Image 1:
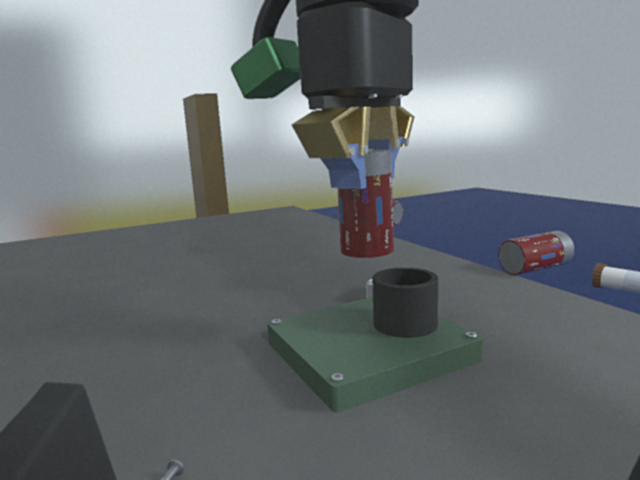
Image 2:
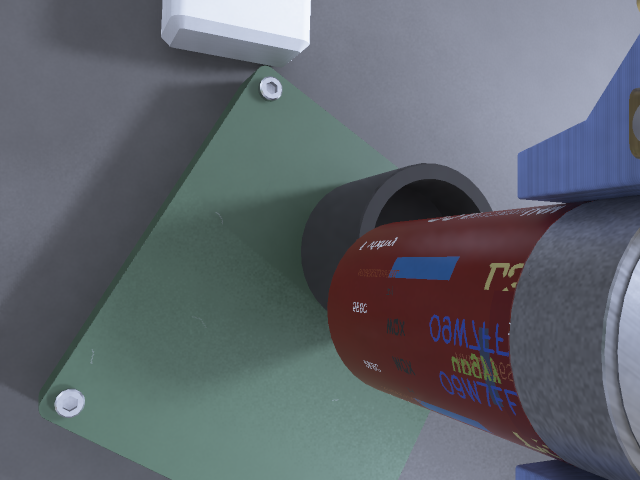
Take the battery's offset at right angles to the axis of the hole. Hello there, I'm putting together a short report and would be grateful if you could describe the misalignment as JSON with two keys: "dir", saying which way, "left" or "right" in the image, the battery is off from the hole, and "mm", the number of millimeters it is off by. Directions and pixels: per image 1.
{"dir": "left", "mm": 23.0}
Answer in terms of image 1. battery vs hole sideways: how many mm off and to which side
23.0 mm, left
